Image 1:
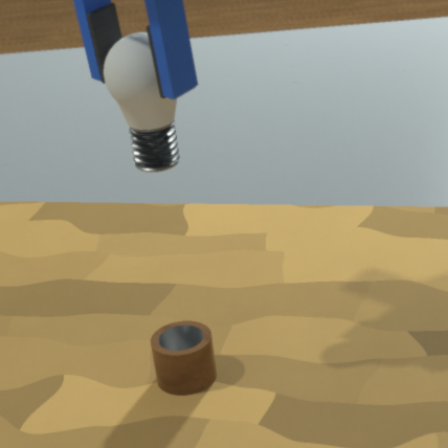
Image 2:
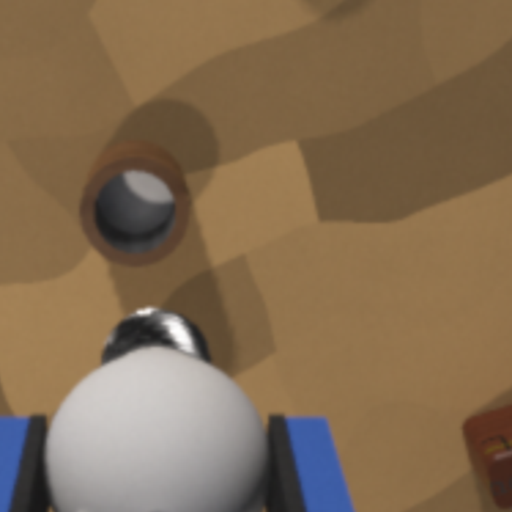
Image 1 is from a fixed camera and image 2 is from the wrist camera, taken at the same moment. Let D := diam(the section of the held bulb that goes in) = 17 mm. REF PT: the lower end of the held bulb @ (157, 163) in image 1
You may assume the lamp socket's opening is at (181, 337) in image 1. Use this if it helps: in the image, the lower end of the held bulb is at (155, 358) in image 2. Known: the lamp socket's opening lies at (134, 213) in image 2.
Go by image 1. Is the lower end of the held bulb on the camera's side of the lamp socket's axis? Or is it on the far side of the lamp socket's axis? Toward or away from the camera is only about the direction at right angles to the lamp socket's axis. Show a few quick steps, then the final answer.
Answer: Image 1: leading end at (157, 163), lamp socket at (181, 337)
Image 2: leading end at (155, 358), lamp socket at (134, 213)
Let g be the gap along the axis, d the offset away from image 1's camera, and s the offset to the right in image 1
s ≈ 1.1 mm
In image 1 it looks 64.3 mm out along the axis: 0.84 g + 0.55 d = 64.3
In image 2 it looks 4.5 mm across the axis (right is positive): -0.79 d + 0.61 s = 4.5
Solving: g = 79.7 mm, d = -4.8 mm
Answer: camera's side
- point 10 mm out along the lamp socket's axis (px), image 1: (177, 316)
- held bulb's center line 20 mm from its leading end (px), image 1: (149, 112)
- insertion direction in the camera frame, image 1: [0.07, 0.87, 0.50]
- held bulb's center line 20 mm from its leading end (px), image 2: (156, 414)
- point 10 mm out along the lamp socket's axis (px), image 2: (134, 224)
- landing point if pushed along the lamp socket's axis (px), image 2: (154, 223)
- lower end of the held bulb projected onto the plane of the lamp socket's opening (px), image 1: (184, 343)
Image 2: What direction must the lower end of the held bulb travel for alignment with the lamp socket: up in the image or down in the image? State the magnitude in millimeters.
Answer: 2.4 mm up
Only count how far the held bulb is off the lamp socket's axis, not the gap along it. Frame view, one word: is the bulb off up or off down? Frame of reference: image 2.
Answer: down
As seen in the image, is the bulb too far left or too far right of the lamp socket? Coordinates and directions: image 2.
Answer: Too far right
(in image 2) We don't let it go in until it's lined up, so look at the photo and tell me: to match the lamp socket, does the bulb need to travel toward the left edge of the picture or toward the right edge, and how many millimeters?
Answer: Toward the left edge, 4.4 mm
